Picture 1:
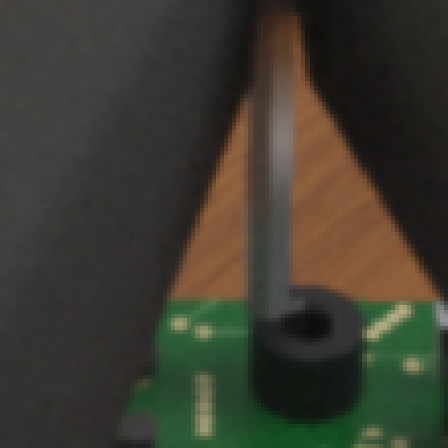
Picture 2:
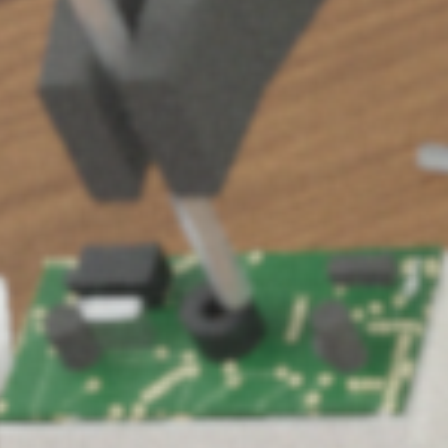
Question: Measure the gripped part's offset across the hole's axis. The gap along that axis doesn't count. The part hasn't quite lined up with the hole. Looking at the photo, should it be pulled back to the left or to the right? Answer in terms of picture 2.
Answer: It should be pulled back to the left.
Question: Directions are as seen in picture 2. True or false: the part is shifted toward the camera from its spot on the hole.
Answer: True
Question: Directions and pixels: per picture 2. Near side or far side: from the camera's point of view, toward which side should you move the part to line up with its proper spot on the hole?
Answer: Far side
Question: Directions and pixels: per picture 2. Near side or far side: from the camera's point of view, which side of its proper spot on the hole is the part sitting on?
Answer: Near side
